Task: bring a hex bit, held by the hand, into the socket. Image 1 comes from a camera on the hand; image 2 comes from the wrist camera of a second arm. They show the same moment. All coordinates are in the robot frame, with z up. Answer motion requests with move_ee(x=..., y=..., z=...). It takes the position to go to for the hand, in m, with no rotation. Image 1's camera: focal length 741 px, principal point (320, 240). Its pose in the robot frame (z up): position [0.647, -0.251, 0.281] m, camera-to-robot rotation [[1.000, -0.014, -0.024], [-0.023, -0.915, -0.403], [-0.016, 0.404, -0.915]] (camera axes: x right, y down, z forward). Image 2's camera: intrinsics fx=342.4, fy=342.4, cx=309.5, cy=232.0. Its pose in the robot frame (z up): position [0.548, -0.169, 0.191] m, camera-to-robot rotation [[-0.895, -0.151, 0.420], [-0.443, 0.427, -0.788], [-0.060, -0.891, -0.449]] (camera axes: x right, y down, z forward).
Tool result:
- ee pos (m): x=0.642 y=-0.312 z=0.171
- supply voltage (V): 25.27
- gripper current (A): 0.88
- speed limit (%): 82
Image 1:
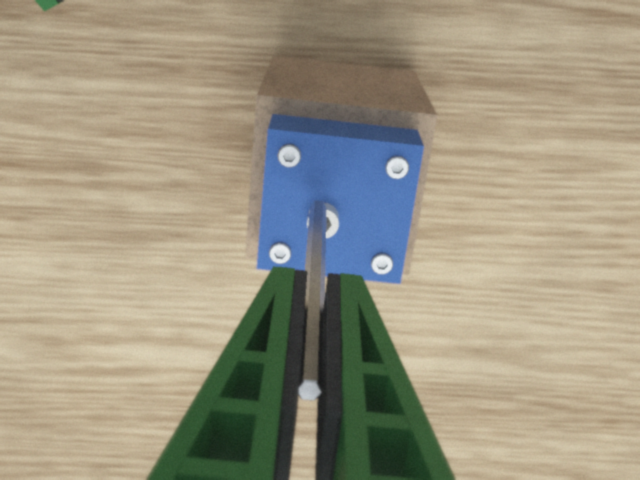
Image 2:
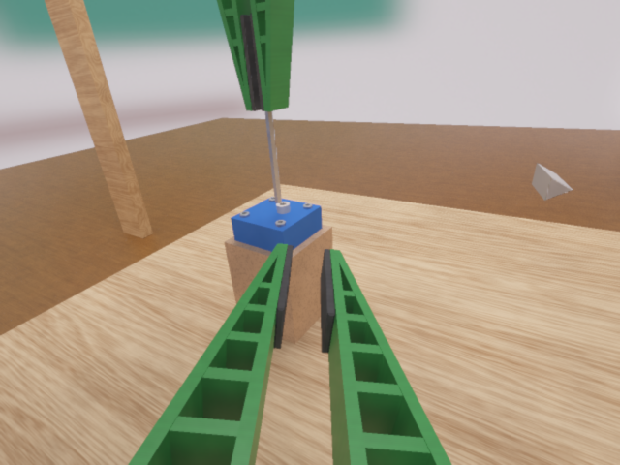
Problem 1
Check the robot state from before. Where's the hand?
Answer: x=0.642 y=-0.312 z=0.171
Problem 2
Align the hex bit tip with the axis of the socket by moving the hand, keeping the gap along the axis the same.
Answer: move_ee(x=0.643, y=-0.317, z=0.171)
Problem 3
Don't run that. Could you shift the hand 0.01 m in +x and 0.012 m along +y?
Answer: move_ee(x=0.652, y=-0.300, z=0.171)
